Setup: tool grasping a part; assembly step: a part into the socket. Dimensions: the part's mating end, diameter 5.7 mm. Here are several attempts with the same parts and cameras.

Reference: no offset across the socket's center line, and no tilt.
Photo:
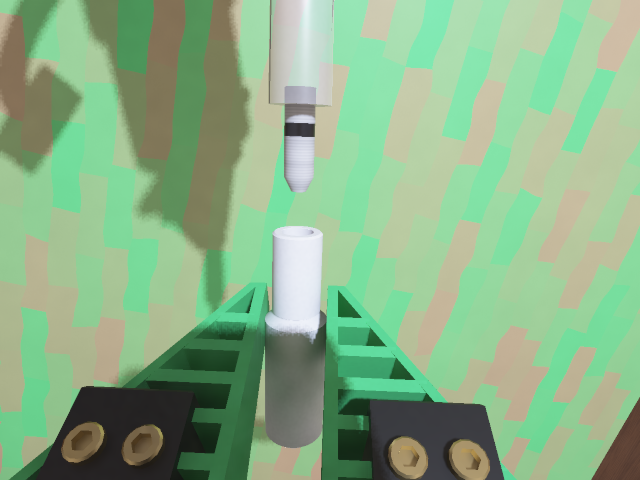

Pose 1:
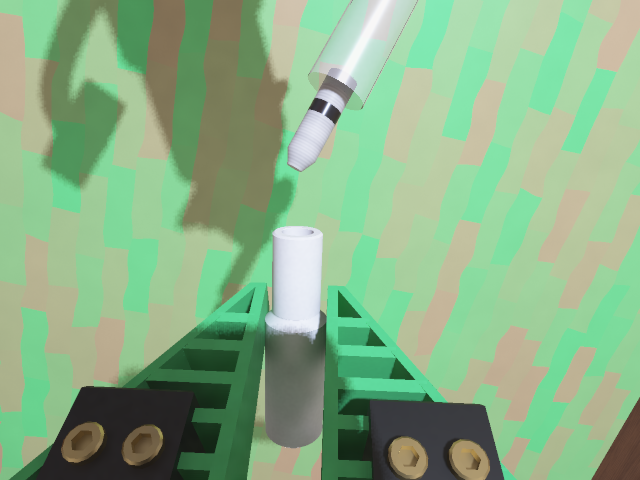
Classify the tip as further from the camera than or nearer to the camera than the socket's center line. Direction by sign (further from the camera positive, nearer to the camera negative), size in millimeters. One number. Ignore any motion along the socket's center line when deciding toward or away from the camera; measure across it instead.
-3

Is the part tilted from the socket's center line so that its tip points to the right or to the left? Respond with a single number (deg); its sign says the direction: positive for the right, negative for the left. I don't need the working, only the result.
-27
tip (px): (294, 168)
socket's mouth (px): (297, 231)
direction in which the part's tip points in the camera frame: [-0.48, 0.88, -0.01]

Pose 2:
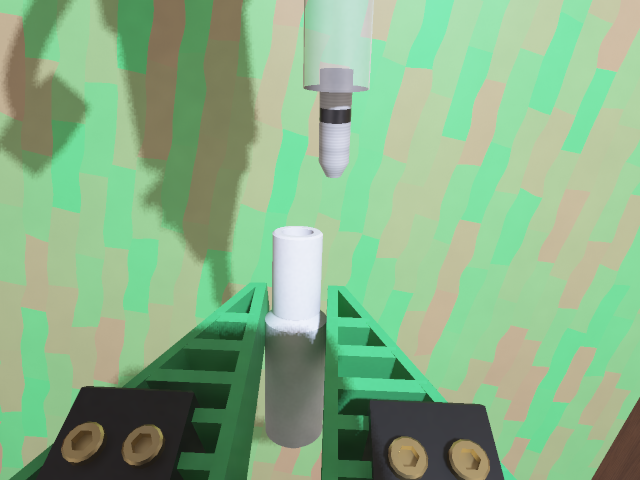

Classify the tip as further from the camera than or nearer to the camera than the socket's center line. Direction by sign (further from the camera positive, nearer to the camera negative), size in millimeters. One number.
0

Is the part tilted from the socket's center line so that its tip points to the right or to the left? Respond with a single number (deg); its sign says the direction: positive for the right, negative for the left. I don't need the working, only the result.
1
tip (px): (333, 175)
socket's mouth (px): (297, 231)
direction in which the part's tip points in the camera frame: [-0.02, 0.89, 0.46]

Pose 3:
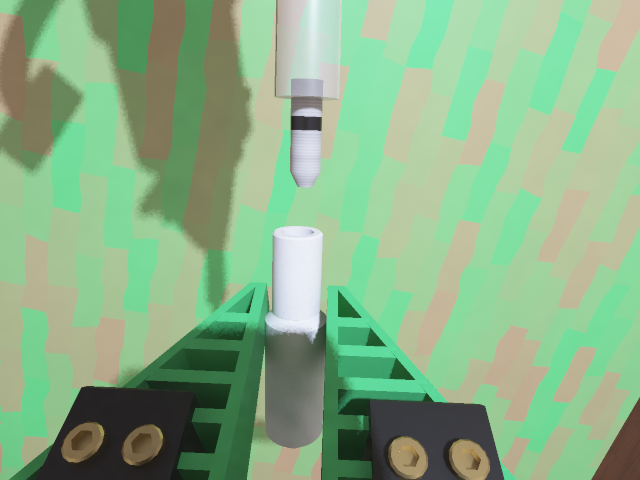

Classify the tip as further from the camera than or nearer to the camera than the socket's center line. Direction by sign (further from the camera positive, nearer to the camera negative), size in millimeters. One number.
-1

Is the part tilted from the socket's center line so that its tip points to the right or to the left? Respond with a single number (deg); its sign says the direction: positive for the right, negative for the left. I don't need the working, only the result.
0
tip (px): (304, 186)
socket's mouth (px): (297, 231)
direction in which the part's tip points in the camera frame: [-0.03, 0.96, 0.27]

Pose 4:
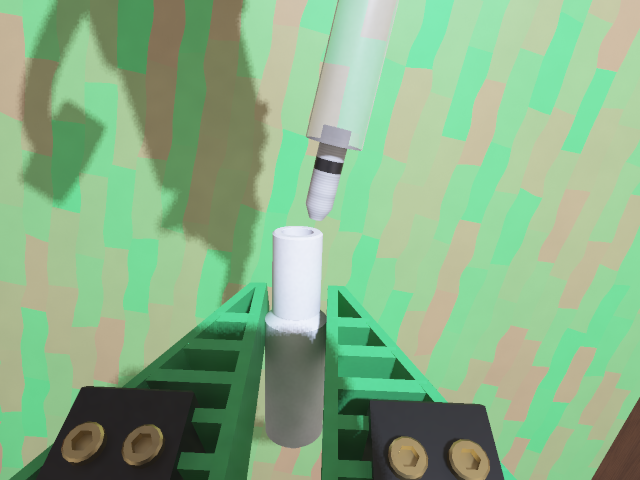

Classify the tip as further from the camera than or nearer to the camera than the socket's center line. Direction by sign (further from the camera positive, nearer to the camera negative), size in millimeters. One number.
5

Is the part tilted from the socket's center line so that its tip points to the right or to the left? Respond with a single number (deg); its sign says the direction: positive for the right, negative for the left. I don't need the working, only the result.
-11
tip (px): (315, 218)
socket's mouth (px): (297, 231)
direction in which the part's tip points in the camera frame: [-0.23, 0.92, 0.30]

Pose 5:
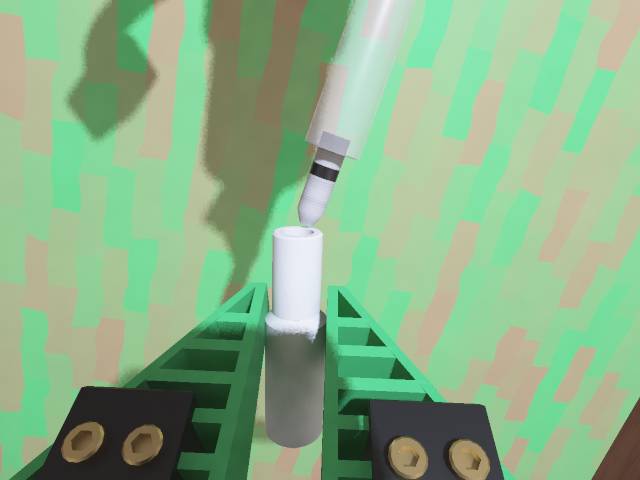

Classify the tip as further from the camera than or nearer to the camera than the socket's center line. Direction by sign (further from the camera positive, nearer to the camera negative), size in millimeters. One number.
4

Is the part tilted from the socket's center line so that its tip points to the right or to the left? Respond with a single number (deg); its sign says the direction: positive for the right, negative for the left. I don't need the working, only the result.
-18
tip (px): (306, 223)
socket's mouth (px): (297, 231)
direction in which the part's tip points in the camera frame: [-0.33, 0.91, 0.24]

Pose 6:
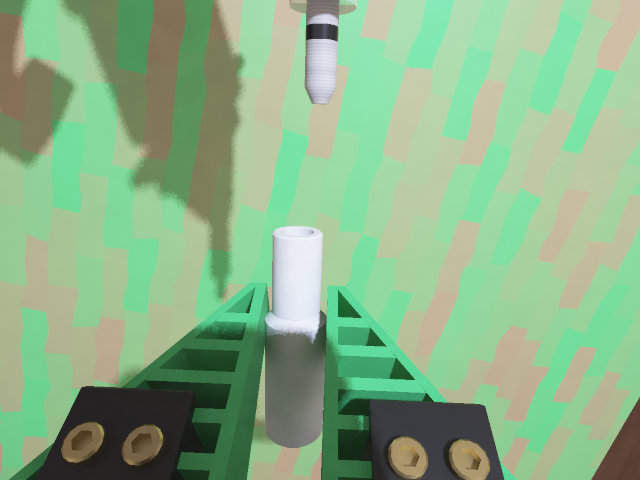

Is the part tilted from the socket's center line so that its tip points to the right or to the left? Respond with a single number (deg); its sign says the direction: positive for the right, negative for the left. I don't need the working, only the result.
0
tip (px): (319, 103)
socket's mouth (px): (297, 231)
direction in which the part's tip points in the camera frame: [-0.03, 0.96, 0.27]

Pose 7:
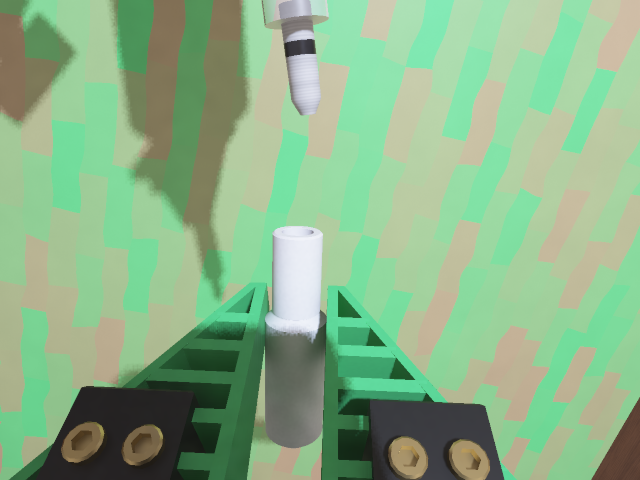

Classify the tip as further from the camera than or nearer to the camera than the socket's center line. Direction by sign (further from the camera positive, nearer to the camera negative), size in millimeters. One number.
3

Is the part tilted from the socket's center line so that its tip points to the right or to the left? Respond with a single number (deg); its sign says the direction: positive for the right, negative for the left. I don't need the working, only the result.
9
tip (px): (308, 114)
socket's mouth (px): (297, 231)
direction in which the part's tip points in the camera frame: [0.12, 0.94, 0.33]
